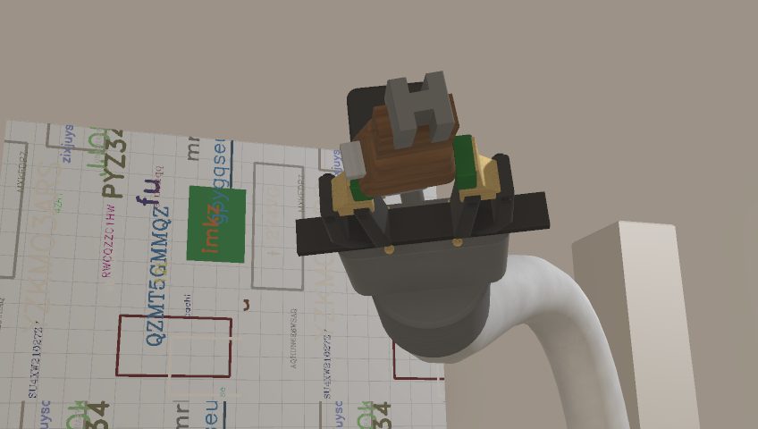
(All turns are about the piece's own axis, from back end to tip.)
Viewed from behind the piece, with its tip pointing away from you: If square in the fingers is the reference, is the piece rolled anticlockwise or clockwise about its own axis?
clockwise
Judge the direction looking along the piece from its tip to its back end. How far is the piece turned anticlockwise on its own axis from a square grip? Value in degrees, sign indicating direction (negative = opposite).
6
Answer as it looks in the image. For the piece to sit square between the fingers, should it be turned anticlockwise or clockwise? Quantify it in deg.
clockwise, 6°
